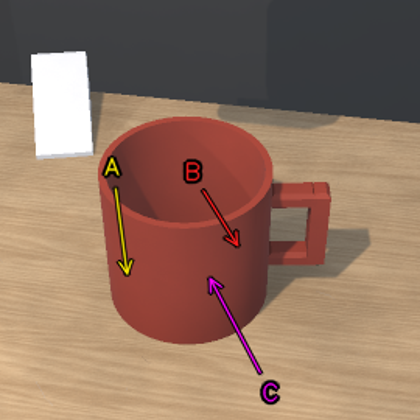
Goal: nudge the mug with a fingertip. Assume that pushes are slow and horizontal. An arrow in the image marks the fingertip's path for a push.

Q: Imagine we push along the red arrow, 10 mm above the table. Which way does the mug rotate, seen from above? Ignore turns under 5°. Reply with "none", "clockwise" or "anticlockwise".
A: clockwise
